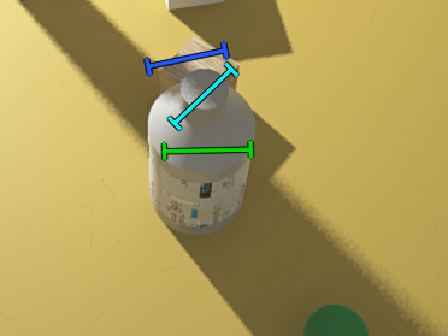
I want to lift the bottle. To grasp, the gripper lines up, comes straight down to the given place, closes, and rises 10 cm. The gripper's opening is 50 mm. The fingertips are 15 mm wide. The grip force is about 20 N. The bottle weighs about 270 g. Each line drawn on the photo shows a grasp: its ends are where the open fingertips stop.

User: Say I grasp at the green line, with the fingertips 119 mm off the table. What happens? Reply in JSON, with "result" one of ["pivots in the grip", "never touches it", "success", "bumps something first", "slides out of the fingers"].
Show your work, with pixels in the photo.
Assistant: Open fingertips: (164, 151) and (250, 149)
Way in: clear.
Between the pads: nothing. They close 9 mm to the side of it.
Answer: {"result": "never touches it"}
